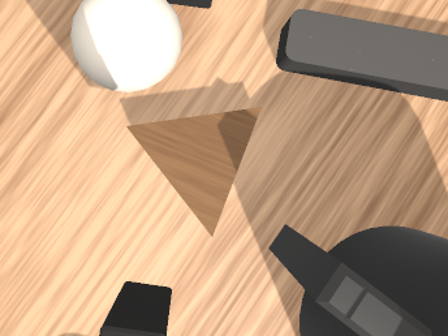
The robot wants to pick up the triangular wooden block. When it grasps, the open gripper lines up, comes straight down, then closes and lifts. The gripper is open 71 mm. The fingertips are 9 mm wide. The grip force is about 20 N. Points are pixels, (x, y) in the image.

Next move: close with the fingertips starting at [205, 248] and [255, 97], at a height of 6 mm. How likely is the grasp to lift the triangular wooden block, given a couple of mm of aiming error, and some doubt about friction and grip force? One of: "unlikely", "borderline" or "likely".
likely
